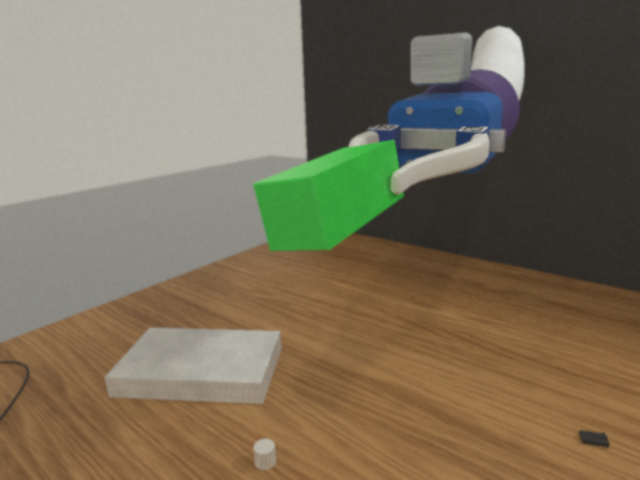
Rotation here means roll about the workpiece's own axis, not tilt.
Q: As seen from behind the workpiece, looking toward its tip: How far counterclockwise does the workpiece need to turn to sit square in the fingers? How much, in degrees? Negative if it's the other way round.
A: 10

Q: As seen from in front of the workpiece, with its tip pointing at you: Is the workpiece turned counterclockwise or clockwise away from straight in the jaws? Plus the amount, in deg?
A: 10 deg counterclockwise

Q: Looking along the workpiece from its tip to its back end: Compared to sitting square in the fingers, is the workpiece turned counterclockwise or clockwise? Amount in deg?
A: 10 deg counterclockwise

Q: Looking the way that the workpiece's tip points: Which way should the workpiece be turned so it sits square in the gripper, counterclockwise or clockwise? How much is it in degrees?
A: 10 deg counterclockwise
